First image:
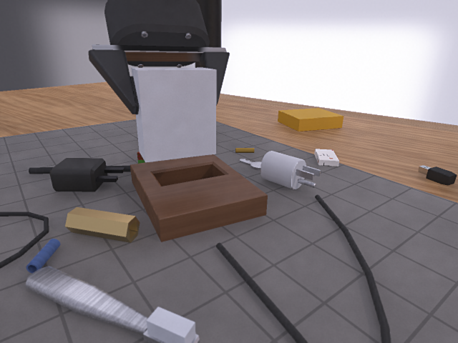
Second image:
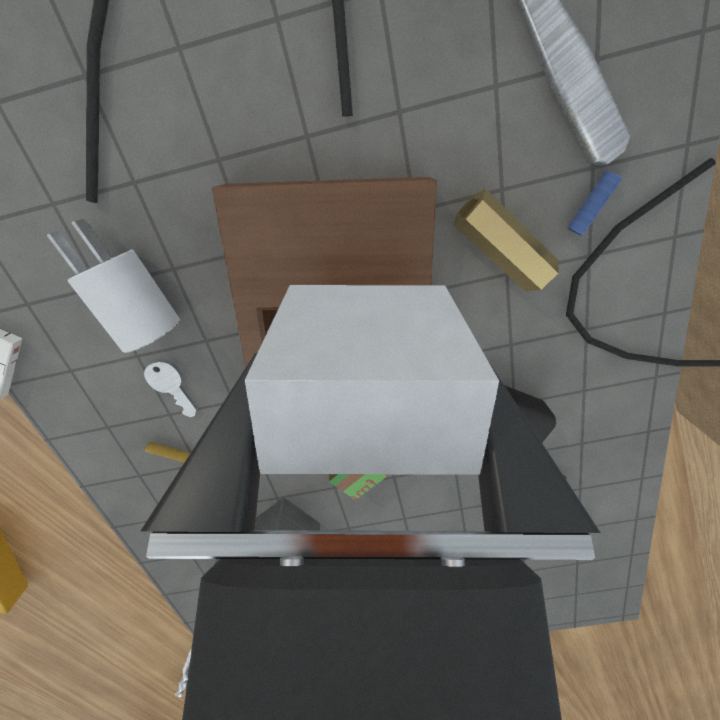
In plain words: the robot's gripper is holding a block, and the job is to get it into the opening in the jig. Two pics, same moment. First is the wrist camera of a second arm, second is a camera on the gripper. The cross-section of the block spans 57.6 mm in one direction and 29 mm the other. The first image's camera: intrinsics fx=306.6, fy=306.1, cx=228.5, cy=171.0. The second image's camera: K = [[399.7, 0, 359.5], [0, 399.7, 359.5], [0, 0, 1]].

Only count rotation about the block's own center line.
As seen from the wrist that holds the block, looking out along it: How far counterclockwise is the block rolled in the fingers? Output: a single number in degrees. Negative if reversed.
0

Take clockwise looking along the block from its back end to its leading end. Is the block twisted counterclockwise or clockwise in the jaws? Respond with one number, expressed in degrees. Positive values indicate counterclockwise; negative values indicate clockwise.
0

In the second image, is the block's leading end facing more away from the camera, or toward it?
away
